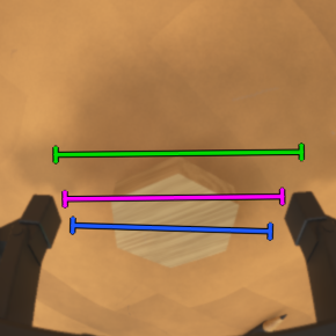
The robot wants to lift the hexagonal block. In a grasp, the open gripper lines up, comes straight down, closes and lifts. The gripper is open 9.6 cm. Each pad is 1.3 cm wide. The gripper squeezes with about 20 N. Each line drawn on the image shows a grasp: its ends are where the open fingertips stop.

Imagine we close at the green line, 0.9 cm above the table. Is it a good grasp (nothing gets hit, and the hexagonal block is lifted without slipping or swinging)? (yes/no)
no
